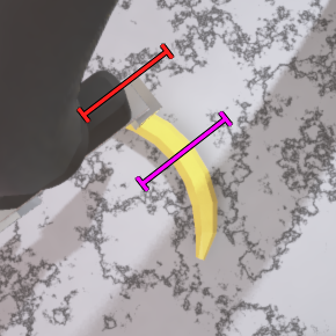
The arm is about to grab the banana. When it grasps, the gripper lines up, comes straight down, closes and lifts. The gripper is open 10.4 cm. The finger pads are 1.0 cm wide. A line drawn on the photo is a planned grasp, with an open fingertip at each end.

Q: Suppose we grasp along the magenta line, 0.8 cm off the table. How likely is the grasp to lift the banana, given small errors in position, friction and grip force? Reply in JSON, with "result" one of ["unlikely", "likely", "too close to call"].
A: {"result": "likely"}
